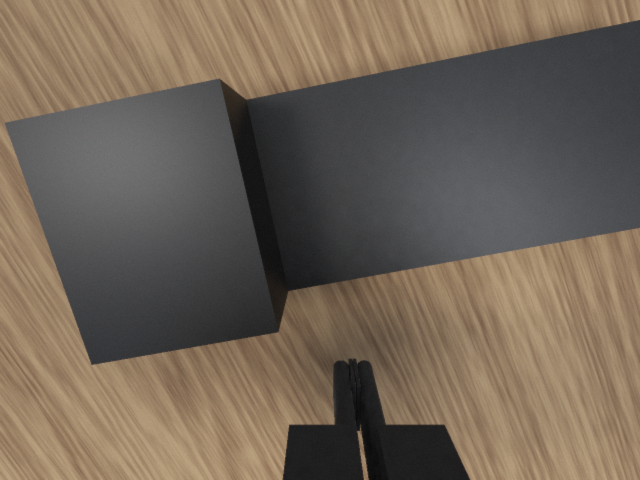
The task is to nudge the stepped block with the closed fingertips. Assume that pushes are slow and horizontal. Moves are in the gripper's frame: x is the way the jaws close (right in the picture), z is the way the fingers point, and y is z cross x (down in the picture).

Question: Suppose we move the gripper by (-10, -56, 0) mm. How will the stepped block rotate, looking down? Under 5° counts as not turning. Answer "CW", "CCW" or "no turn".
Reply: no turn

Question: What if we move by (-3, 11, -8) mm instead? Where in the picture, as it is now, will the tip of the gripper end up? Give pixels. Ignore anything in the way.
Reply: (343, 424)

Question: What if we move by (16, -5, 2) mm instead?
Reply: (400, 362)
